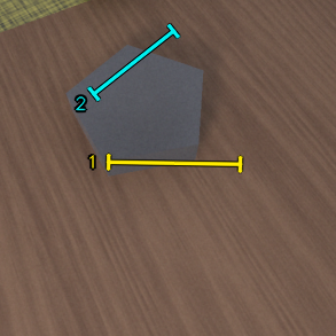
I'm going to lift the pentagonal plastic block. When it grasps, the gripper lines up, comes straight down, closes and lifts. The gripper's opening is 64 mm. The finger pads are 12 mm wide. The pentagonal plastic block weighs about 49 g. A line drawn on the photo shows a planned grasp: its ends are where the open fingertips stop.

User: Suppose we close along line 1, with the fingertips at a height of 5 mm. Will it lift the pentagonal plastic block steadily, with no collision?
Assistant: No
